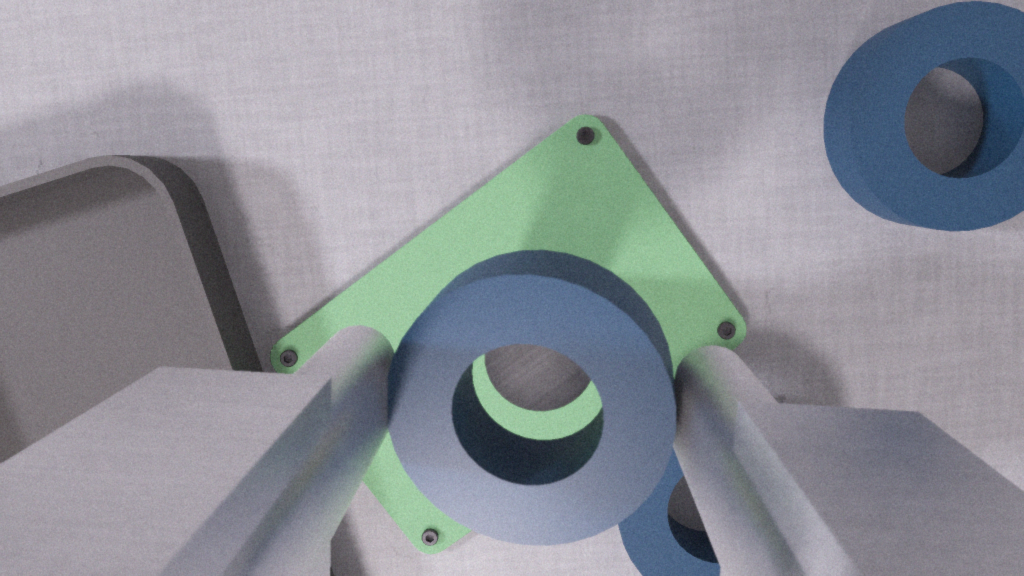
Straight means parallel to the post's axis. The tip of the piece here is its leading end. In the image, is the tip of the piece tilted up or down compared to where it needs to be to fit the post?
up

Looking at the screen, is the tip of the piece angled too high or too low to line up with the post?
Too high

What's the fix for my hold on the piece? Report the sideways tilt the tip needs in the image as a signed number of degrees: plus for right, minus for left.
-7°

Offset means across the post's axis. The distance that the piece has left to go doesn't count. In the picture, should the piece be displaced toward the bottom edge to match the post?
No

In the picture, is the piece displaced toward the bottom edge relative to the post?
Yes
